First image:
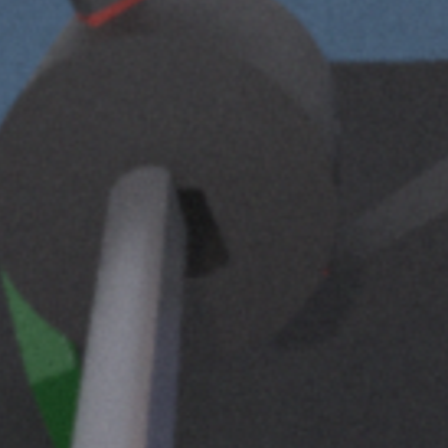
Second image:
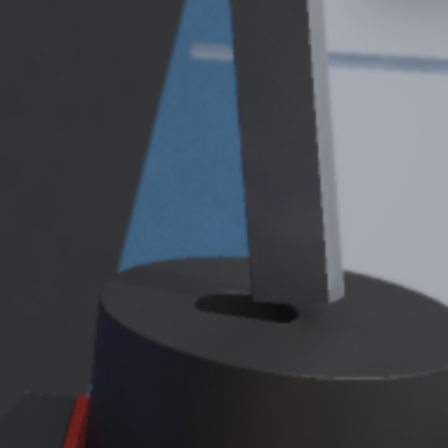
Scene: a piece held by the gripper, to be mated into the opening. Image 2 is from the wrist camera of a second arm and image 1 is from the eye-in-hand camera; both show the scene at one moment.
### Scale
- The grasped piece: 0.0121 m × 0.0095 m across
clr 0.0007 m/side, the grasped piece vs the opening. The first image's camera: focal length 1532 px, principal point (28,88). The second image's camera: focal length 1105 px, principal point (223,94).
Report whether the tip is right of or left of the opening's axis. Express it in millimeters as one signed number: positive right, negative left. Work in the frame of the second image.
+7
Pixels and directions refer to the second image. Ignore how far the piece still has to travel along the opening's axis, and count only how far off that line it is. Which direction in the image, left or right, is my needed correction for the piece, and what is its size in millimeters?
Left, 7 mm
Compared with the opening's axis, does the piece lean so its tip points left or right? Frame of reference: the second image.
Right
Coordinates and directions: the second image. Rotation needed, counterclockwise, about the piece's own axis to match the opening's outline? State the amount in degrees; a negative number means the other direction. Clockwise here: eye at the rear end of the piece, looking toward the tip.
+9
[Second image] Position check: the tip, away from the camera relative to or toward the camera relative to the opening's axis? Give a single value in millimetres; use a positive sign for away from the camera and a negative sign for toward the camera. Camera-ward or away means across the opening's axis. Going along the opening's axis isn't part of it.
+2
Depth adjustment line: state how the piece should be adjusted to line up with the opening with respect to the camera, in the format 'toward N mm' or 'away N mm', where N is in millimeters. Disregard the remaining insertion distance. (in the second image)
toward 2 mm
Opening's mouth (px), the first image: (188,234)
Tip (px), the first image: (153,204)
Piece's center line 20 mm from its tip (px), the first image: (144,288)
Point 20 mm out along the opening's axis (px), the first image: (173,295)
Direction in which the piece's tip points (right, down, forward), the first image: [0.13, -0.46, 0.88]
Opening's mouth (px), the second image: (246,307)
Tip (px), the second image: (298,295)
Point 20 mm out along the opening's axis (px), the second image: (262,156)
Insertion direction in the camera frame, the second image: [-0.10, 0.99, 0.11]
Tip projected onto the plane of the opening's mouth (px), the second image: (296,309)
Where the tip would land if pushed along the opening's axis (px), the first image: (154,199)
